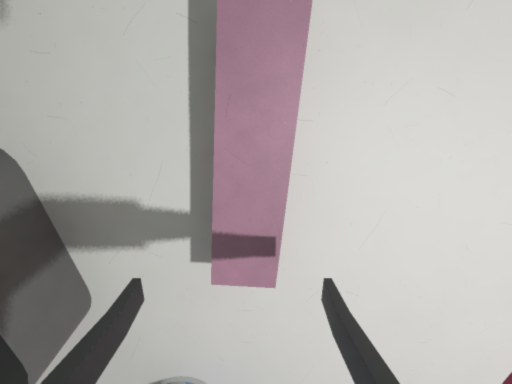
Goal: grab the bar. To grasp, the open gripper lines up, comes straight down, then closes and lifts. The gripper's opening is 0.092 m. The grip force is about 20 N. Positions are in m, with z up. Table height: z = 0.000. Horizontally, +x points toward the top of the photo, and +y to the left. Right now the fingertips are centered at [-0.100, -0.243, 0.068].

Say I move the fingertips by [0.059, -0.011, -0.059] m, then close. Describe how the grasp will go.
It's held firmly, and lifts cleanly.

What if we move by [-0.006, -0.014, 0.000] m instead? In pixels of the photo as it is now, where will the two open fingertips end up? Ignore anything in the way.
[171, 298] and [347, 298]

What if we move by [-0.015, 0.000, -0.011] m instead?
[153, 297] and [315, 297]

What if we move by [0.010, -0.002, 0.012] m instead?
[132, 288] and [333, 288]
